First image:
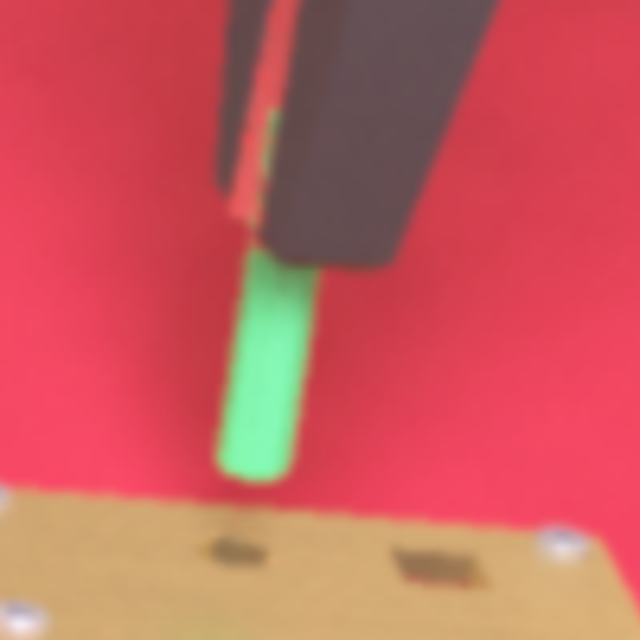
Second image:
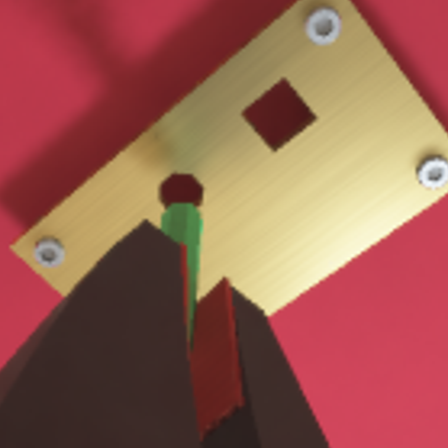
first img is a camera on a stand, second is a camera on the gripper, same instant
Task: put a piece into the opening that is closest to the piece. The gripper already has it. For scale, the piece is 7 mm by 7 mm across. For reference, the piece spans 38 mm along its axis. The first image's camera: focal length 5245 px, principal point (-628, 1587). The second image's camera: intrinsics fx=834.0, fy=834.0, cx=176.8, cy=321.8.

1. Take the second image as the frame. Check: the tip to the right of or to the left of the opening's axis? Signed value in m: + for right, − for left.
0.0005
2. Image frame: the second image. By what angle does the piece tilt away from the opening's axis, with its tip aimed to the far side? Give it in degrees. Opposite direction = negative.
0
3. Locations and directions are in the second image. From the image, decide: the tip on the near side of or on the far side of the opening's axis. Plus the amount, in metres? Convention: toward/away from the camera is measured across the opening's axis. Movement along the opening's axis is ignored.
far side, 0.0005 m
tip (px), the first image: (252, 468)
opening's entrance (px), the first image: (234, 551)
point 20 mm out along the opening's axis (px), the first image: (268, 375)
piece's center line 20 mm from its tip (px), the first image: (279, 286)
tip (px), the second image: (182, 220)
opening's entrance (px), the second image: (181, 194)
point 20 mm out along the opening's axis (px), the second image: (178, 244)
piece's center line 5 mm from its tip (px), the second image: (180, 233)
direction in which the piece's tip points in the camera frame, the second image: [0.06, -0.55, 0.83]
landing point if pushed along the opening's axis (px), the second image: (183, 196)
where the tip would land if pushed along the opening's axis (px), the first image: (235, 554)
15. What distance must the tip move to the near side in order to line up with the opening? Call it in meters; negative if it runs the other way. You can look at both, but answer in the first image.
-0.0007
